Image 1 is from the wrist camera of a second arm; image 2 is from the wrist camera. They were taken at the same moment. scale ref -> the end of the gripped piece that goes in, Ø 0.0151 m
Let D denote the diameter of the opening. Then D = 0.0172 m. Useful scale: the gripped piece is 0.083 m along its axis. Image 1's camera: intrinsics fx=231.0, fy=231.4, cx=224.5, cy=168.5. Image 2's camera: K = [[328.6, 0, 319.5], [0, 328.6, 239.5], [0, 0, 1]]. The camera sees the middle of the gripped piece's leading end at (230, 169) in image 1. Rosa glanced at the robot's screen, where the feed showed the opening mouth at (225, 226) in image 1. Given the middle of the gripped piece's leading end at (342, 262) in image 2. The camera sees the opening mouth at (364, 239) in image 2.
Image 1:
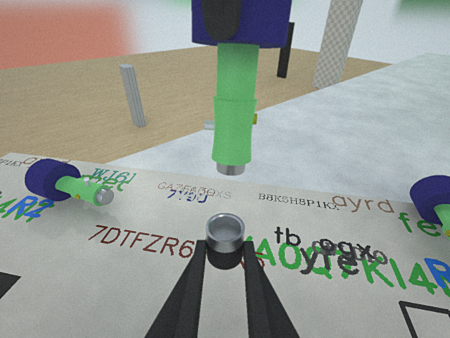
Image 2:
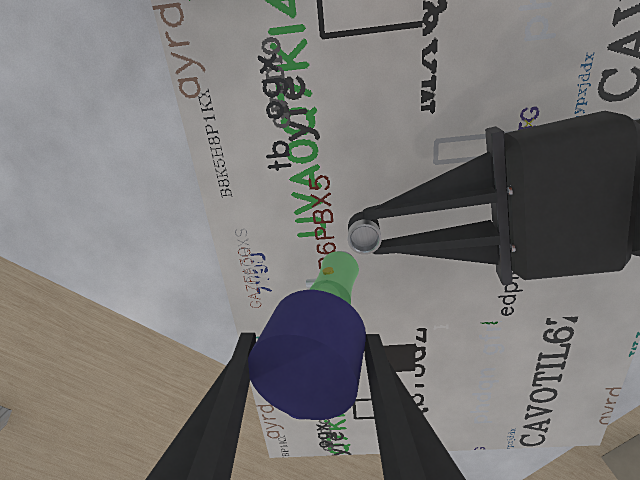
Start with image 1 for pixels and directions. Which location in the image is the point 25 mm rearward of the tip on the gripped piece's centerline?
(233, 122)
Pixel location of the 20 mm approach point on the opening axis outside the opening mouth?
(225, 197)
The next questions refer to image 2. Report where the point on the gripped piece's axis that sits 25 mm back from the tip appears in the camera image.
(333, 286)
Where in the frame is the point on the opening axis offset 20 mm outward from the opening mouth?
(365, 254)
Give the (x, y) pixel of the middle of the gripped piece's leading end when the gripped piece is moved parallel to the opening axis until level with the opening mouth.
(343, 240)
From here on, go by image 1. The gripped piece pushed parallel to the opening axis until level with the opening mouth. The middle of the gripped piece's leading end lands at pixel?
(229, 209)
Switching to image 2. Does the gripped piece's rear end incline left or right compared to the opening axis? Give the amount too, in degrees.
8° left
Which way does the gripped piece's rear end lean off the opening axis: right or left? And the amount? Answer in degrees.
8° left
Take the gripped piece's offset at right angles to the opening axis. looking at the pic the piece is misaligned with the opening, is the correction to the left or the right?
to the right
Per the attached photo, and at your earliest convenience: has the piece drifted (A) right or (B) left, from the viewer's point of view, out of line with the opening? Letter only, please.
B
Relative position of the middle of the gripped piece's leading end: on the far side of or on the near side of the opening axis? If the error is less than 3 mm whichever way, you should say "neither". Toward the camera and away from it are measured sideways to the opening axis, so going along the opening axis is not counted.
neither
